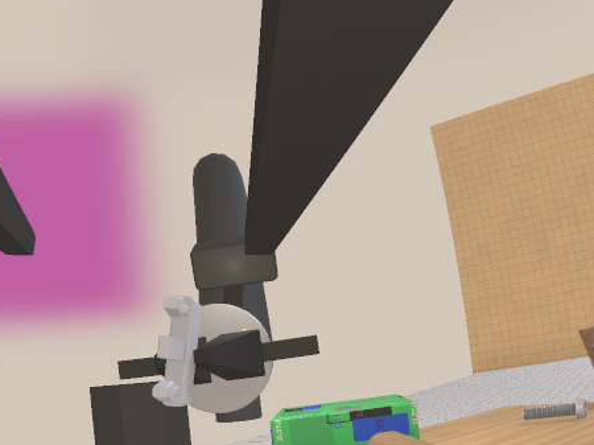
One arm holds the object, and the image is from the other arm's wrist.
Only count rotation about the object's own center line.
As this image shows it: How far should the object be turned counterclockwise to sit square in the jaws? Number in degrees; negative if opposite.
13
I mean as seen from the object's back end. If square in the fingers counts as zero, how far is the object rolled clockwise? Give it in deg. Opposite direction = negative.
-13
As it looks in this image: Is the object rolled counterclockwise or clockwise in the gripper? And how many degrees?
clockwise, 13°
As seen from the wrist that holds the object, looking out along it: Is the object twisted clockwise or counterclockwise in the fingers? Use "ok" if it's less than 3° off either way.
counterclockwise
